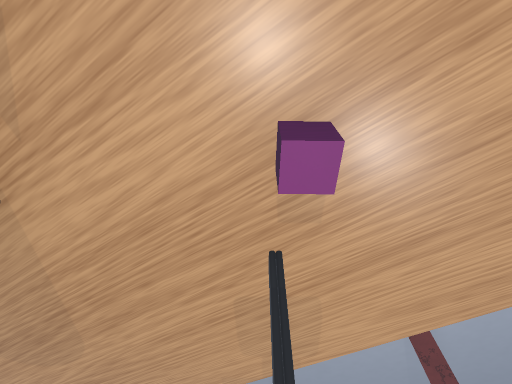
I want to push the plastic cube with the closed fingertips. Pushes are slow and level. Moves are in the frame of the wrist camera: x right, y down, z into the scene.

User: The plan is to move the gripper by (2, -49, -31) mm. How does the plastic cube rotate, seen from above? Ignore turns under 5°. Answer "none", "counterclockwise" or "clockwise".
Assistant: clockwise

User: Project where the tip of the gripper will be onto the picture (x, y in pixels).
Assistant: (283, 166)

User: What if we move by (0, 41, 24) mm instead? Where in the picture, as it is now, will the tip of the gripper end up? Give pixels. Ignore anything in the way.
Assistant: (272, 311)
